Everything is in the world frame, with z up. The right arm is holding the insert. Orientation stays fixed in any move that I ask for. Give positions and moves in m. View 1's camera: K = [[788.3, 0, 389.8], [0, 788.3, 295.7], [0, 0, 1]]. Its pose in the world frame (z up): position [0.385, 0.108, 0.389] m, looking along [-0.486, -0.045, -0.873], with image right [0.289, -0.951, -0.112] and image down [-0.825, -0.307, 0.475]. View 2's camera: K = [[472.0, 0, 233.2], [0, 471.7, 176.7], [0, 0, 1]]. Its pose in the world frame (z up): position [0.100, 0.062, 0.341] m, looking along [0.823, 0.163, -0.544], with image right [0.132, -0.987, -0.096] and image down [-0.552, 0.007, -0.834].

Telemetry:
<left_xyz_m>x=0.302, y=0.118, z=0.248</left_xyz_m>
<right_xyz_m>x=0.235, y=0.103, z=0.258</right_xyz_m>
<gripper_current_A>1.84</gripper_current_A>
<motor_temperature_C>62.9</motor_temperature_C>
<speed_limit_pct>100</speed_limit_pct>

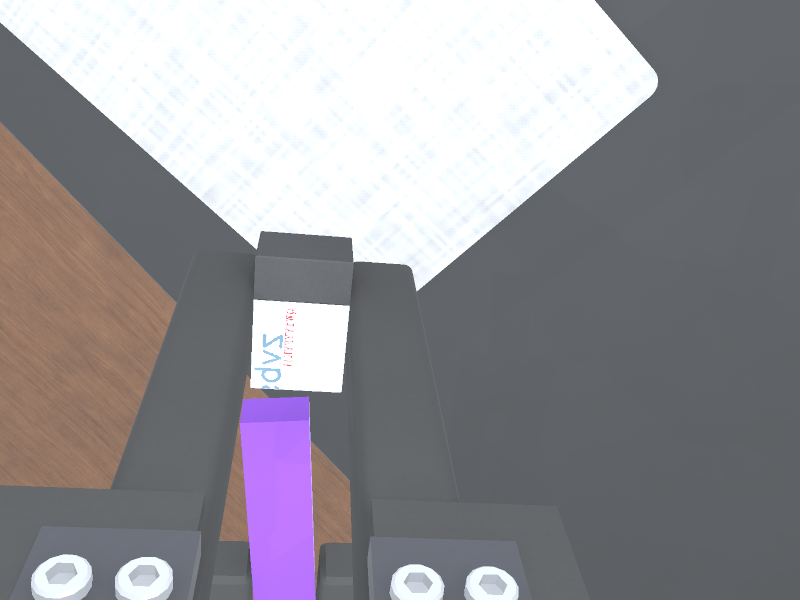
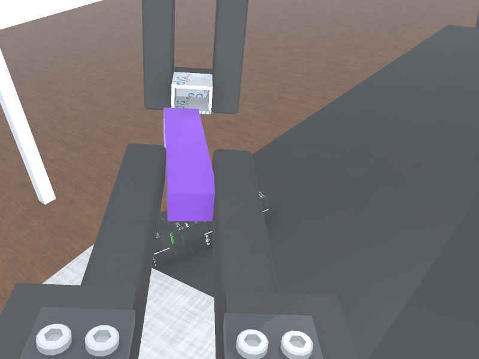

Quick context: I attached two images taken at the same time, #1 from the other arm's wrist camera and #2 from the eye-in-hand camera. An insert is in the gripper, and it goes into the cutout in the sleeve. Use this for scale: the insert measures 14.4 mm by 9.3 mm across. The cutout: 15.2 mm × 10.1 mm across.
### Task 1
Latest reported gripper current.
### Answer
1.84 A
